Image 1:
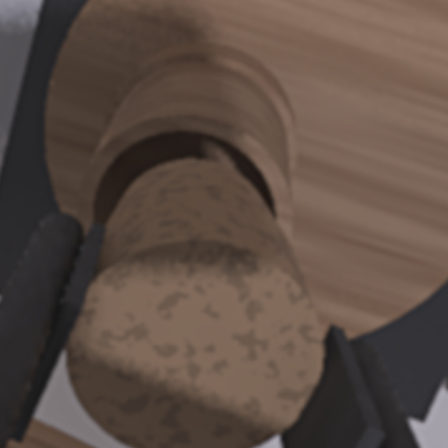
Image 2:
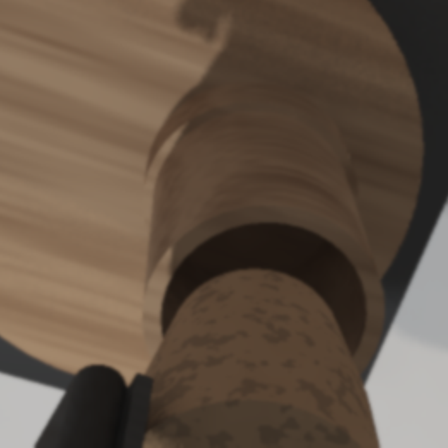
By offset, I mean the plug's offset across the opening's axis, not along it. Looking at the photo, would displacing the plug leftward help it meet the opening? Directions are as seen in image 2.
No
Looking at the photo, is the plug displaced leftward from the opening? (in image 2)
Yes
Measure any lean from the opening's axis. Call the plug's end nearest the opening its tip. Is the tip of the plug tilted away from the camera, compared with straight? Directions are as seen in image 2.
Yes
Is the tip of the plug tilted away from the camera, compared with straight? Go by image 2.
Yes
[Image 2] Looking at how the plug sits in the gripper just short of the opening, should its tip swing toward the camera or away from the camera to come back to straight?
Its tip should swing 3.2° toward the camera.
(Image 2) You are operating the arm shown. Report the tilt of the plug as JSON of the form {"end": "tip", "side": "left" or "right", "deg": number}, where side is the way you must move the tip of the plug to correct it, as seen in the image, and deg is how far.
{"end": "tip", "side": "left", "deg": 4.0}
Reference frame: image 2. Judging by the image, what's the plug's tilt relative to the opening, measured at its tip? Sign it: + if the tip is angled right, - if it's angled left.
4.0°
